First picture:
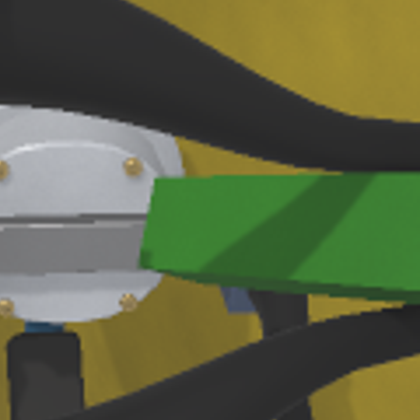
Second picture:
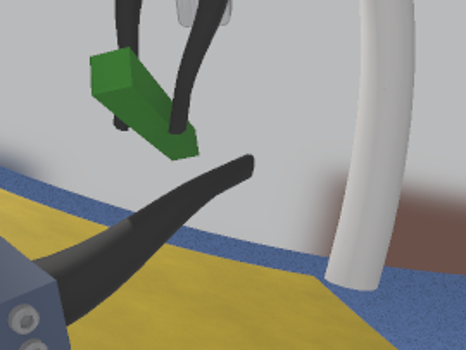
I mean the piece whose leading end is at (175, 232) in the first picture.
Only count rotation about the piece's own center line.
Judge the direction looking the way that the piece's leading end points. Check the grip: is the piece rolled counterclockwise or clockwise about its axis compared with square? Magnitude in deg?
15° clockwise
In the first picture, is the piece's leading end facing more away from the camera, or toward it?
away
